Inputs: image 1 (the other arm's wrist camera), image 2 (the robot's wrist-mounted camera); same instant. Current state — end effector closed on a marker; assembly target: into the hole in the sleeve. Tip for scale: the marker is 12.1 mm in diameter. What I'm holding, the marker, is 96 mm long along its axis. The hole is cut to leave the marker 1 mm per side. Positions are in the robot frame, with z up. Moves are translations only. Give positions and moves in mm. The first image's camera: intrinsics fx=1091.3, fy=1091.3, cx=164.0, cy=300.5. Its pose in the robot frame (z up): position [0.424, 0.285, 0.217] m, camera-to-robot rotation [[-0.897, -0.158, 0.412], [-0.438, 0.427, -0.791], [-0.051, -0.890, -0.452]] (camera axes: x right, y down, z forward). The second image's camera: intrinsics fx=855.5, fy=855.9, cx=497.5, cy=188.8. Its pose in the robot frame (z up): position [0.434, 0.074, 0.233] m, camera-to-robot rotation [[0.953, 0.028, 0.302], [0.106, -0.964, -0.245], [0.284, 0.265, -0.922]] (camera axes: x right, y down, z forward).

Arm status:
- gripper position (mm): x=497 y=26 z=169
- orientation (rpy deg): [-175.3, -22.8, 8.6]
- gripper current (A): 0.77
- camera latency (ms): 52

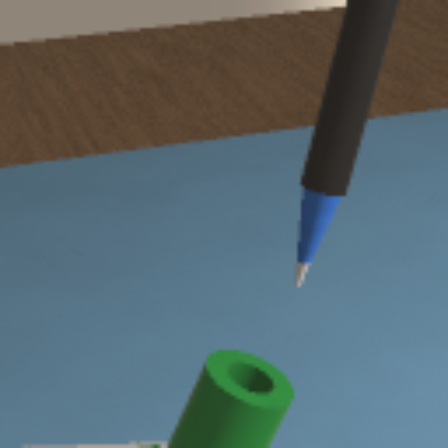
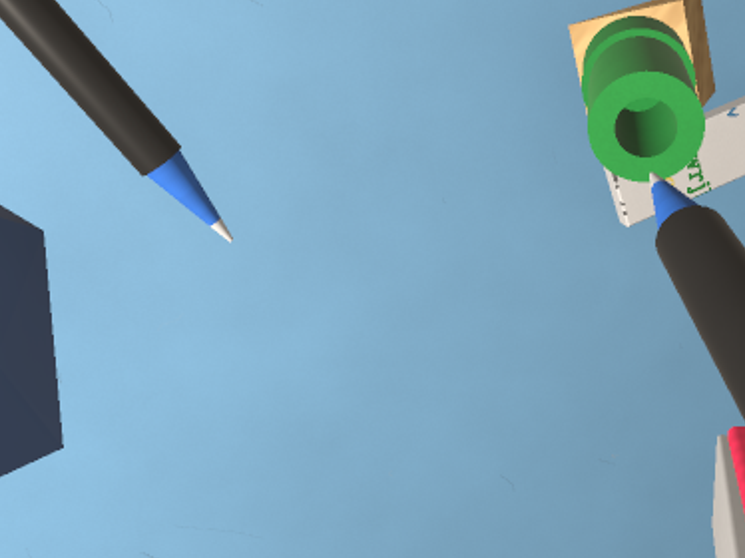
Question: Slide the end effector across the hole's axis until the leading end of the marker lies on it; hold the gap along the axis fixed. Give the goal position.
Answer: x=498 y=26 z=169
